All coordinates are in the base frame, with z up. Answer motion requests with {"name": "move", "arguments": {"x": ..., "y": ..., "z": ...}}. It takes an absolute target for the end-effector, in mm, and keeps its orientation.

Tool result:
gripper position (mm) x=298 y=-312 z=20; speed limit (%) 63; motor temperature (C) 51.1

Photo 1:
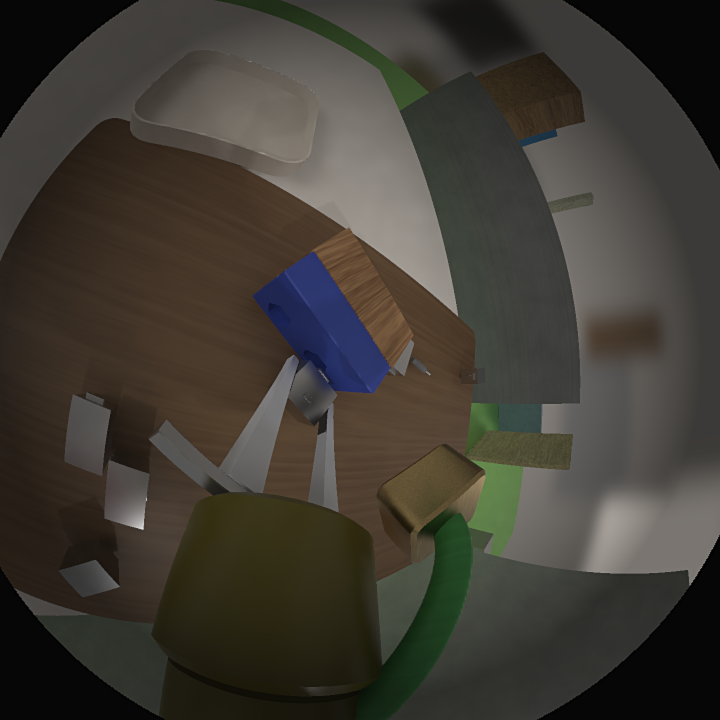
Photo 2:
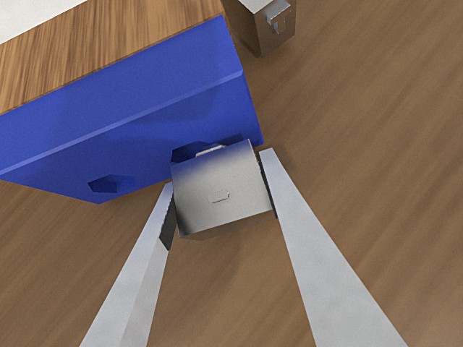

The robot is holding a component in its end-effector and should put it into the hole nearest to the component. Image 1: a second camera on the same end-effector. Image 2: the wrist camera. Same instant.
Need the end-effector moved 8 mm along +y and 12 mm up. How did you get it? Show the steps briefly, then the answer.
Now at x=298 y=-312 z=20
Move by x=0 y=8 z=12
x: 298 + 0 = 298
y: -312 + 8 = -304
z: 20 + 12 = 32
So: {"name": "move", "arguments": {"x": 298, "y": -304, "z": 32}}
